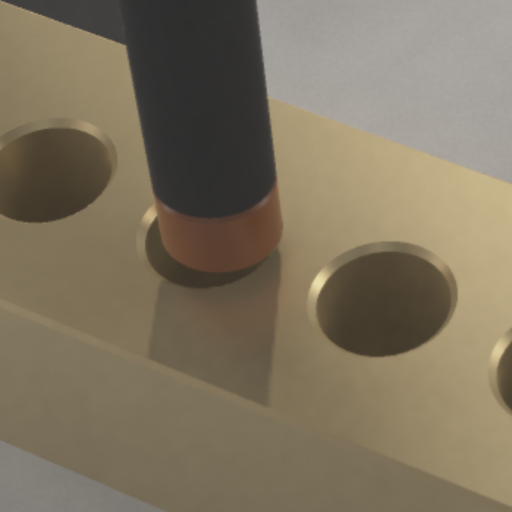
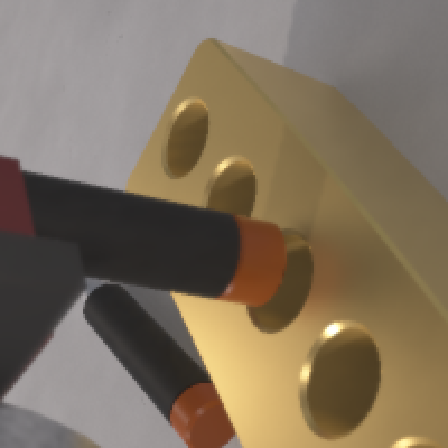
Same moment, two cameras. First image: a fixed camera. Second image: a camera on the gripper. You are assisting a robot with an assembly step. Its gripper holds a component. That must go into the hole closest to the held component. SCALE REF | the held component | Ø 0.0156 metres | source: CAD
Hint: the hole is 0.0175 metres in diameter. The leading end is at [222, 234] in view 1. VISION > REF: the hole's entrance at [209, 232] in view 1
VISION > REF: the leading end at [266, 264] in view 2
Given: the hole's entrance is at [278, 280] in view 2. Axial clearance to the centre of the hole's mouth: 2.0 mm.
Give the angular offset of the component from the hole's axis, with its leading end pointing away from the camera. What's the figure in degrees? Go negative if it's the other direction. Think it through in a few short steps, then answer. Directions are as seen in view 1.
Leading end at [222, 234]
30 mm back along its center line: [195, 54]
If it were straight, that would be at [170, 67]
The difference has a component of 6.5 px further from the camera
At about 5.87 px/mm, that's 6.5 / 5.87 = 1.1 mm
Its tail end leans asin(1.1 / 30) = 2° that way, so its leading end points nearer to the camera
=> -2
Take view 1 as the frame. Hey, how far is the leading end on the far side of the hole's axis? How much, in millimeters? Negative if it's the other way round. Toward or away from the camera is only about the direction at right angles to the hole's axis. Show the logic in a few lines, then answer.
View 1: leading end at [222, 234], hole at [209, 232]
View 2: leading end at [266, 264], hole at [278, 280]
Let g be the gap along the axis, d the offset away from view 1's camera, and s the offset to the right in view 1
s ≈ 1.5 mm
In view 1 it looks -0.7 mm out along the axis: 0.68 g + 0.73 d = -0.7
In view 2 it looks 3.0 mm out along the axis: 0.78 g - 0.19 d + 0.59 s = 3.0
Solving: g = 2.0 mm, d = -2.8 mm
=> -2.8
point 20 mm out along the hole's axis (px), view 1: [175, 125]
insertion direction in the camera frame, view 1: [0.03, 0.56, 0.83]
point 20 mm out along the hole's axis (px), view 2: [191, 257]
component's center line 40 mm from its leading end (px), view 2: [68, 227]
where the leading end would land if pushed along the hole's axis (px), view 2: [274, 266]
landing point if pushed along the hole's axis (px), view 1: [225, 244]
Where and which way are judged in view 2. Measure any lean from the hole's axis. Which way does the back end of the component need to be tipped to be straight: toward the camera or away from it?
The back end needs to be tipped toward the camera.
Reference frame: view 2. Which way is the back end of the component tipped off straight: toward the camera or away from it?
The back end is tipped away from the camera.
